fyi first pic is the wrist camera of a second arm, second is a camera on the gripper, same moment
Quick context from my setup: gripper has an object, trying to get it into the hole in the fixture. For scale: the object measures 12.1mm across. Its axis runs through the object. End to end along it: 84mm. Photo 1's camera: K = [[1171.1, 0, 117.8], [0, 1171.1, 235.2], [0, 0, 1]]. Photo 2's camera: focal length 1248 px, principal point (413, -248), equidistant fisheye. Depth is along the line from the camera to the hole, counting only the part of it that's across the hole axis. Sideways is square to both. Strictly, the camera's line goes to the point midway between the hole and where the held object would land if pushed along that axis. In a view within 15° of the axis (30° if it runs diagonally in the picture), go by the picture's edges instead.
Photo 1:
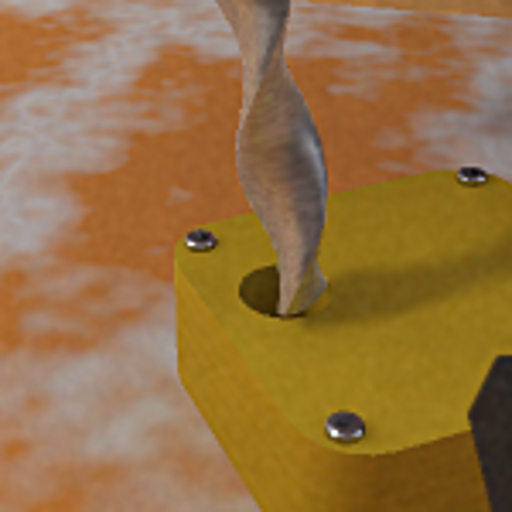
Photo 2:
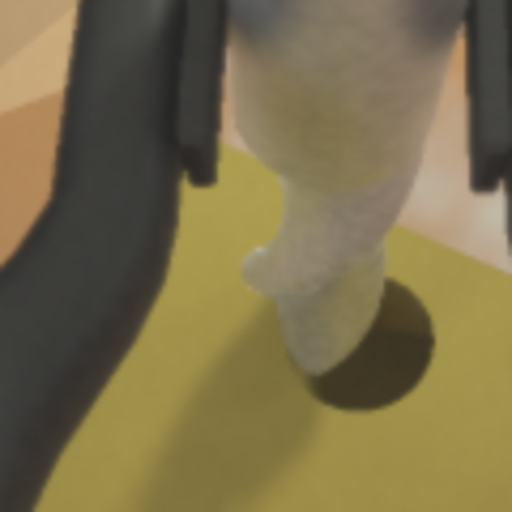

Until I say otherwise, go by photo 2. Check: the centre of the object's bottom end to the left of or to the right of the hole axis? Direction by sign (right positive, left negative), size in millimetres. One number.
-2.6
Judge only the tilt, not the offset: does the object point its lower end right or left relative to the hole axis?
Left
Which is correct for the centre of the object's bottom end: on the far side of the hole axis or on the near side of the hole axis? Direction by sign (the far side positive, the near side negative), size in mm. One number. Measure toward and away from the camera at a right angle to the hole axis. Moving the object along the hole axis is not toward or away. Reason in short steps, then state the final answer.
Photo 2: lower end at (308, 313), hole at (360, 341)
Photo 1: lower end at (302, 295), hole at (285, 290)
Let g be the gap along the axis, d the offset away from photo 2's camera, and s the offset to the right in photo 2
s ≈ -2.6 mm
In photo 2 it looks 4.7 mm out along the axis: 0.3 g + 0.95 d + 0.03 s = 4.7
In photo 1 it looks -0.5 mm out along the axis: 0.82 g - 0.58 d + 0.02 s = -0.5
Solving: g = 2.5 mm, d = 4.3 mm
Final answer: 4.3
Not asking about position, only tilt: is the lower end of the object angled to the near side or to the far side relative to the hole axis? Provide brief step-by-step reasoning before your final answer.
Lower end at (308, 313)
50 mm back along its center line: (335, 78)
If it were straight, that would be at (146, 70)
The difference has a component of 92.5 px to the near side
At about 14.93 px/mm, that's 92.5 / 14.93 = 6.2 mm
Its rear end leans asin(6.2 / 50) = 7° that way, so its lower end points to the far side
Final answer: Far side
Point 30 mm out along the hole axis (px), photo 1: (291, 106)
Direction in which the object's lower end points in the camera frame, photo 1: [0.21, 0.90, 0.39]
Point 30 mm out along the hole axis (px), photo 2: (295, 236)
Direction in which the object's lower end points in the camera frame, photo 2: [-0.11, 0.66, 0.74]
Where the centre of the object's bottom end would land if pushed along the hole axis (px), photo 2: (313, 320)
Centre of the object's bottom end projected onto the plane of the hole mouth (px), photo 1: (302, 308)
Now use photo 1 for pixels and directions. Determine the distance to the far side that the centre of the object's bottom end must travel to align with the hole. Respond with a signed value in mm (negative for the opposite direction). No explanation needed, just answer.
4.3
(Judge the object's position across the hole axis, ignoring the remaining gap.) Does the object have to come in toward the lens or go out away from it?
out
